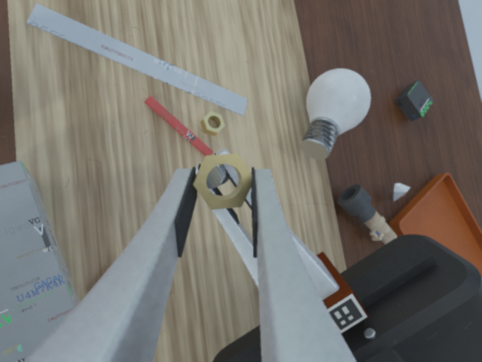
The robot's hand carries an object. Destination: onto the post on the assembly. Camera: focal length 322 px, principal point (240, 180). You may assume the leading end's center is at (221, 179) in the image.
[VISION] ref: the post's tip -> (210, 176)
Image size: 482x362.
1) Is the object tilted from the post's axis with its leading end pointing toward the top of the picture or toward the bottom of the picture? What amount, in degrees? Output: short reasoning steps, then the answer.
Leading end at (221, 179)
10 mm back along its center line: (224, 182)
If it were straight, that would be at (219, 182)
The difference has a component of 0.2 px toward the bottom of the picture
At about 3.41 px/mm, that's 0.2 / 3.41 = 0.1 mm
Its rear end leans asin(0.1 / 10) = 1° that way, so its leading end points toward the top of the picture
=> Up, 1°
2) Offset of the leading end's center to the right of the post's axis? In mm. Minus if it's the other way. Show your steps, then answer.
Leading end at (221, 179), post at (210, 176)
Gap along the axis ≈ 17.2 mm
Pushed straight on, it lands at (224, 175)
Its miss has a component of 14.5 px to the right
Scale that way ≈ 2.65 px/mm
Offset = 14.5 / 2.65 = 5.5 mm
=> +5.5
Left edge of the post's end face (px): (197, 176)
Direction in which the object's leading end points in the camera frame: [-0.15, -0.09, 0.98]
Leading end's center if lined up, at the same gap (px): (205, 180)
